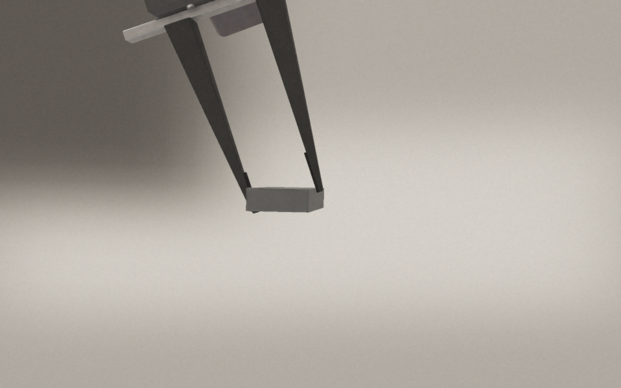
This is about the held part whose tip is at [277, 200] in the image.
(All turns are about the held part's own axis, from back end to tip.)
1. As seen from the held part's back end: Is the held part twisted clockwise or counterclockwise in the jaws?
counterclockwise
